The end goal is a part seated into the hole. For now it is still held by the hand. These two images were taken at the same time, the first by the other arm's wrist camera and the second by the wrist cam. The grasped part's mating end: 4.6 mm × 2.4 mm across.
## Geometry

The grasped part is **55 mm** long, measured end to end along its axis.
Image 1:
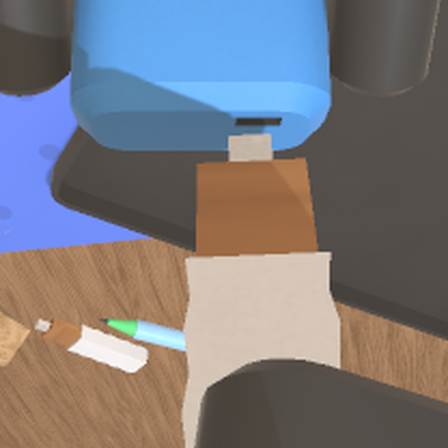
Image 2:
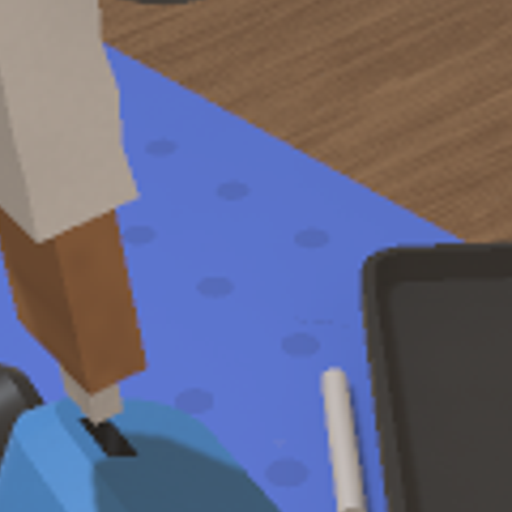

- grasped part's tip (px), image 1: (249, 142)
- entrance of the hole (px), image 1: (258, 121)
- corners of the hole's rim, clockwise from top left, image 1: (236, 117), (282, 117), (280, 126), (234, 126)
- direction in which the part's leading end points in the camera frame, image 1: [0.00, -0.68, 0.74]
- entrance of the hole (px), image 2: (108, 437)
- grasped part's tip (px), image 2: (94, 403)
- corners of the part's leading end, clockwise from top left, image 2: (65, 394), (93, 380), (123, 411), (95, 426)
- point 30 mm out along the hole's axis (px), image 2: (241, 74)
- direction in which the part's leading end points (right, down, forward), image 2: [0.20, 0.83, 0.52]
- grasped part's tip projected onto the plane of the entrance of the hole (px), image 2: (79, 444)
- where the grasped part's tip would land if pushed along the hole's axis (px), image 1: (249, 112)
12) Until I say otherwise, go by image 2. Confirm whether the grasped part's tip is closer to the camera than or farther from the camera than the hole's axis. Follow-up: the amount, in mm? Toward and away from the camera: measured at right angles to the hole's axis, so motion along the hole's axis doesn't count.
2.8 mm closer
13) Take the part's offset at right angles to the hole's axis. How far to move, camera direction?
2.8 mm away from the camera.
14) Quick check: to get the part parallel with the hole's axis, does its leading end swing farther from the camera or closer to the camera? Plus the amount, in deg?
19 degrees closer
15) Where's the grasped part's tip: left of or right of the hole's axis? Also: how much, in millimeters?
1.8 mm left
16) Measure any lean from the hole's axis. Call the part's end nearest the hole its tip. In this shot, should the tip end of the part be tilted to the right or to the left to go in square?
It should be tilted to the left.
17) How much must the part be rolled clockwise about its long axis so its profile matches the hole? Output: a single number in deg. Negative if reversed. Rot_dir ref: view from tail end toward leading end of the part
4
